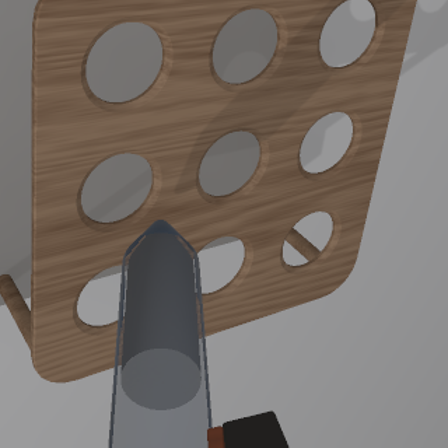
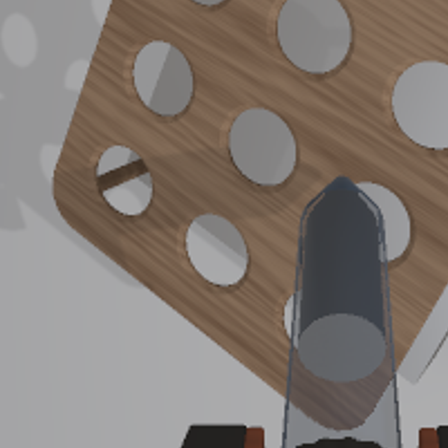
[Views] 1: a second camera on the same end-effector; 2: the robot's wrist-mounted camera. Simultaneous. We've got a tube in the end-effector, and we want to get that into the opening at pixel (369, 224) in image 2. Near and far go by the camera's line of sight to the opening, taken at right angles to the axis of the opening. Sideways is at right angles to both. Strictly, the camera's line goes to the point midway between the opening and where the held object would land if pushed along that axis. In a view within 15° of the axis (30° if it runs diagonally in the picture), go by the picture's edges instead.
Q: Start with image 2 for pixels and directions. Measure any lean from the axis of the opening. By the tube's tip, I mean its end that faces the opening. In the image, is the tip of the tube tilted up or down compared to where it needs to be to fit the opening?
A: up

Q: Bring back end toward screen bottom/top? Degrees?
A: Toward screen top, 27°

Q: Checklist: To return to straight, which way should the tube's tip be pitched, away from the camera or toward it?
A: The tip should be pitched 11° toward the camera.

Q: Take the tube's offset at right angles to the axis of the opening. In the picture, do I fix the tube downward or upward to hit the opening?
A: Fix it downward in the picture.
